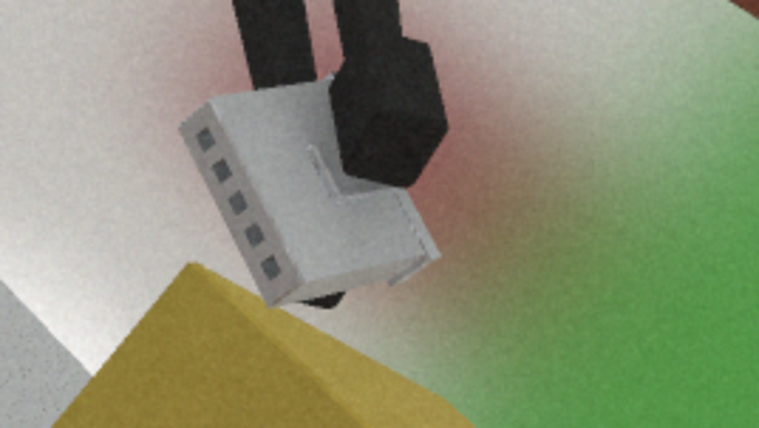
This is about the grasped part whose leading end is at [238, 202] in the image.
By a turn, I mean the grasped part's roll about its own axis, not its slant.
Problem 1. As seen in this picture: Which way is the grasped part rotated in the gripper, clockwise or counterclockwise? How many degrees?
Clockwise, 16 degrees
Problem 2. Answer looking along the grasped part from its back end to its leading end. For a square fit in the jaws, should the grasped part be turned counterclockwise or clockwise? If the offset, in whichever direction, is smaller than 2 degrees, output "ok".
Clockwise
